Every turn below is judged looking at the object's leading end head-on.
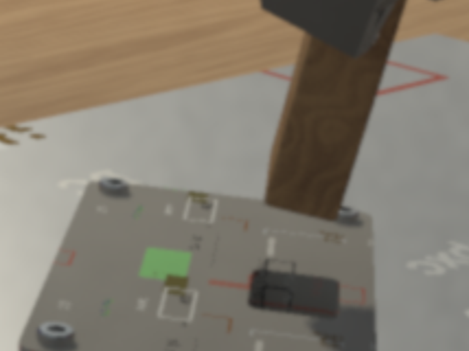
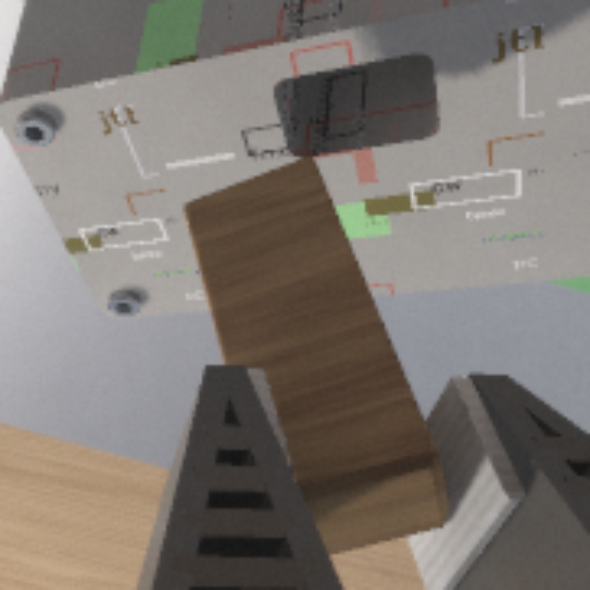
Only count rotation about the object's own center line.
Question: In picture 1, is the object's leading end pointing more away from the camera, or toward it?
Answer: Away
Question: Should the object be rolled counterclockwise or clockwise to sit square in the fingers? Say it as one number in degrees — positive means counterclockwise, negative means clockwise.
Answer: 29
